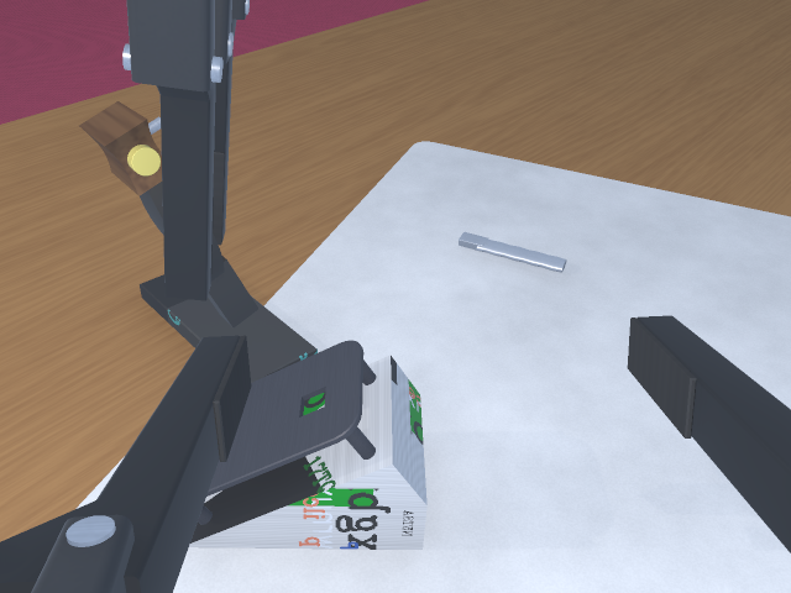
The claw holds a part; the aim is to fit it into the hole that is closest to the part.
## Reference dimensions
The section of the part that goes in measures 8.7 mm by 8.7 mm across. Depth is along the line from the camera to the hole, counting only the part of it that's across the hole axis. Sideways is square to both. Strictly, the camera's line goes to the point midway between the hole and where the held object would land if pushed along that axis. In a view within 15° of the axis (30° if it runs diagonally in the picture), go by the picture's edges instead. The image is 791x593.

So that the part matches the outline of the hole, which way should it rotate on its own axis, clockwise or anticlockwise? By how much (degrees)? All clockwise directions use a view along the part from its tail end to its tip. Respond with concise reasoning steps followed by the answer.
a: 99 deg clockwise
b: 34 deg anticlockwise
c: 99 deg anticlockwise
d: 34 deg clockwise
Across its tip, its midline runs from (227, 321) to (252, 303)
Matched to the hole, that would run from (226, 317) to (253, 308)
So it's rolled about 34° anticlockwise
So: d
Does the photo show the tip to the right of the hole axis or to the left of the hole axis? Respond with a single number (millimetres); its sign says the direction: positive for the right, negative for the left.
+0.9
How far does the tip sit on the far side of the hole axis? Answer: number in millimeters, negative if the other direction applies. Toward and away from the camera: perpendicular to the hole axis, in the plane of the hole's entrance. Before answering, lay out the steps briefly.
Tip at (240, 312), hole at (312, 401)
Gap along the axis ≈ 43.3 mm
Pushed straight in, it lands at (324, 410)
Its miss has a component of 14.3 px nearer to the camera
Scale that way ≈ 1.83 px/mm
Offset = 14.3 / 1.83 = 7.8 mm
So: -7.8
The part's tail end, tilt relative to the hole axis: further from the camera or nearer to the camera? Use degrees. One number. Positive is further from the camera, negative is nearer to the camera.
-8
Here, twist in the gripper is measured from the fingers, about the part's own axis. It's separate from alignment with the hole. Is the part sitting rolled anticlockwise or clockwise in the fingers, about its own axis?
anticlockwise
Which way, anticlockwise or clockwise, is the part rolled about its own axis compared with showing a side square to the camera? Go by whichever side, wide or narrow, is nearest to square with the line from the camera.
anticlockwise
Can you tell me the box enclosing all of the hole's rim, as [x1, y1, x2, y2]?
[299, 386, 326, 417]
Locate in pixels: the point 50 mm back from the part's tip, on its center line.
(139, 164)
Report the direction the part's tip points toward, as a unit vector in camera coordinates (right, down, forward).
[0.35, 0.71, 0.61]
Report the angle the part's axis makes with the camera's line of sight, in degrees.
57 deg
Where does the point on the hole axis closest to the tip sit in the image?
(229, 305)
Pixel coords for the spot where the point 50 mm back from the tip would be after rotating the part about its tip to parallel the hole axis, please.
(117, 170)
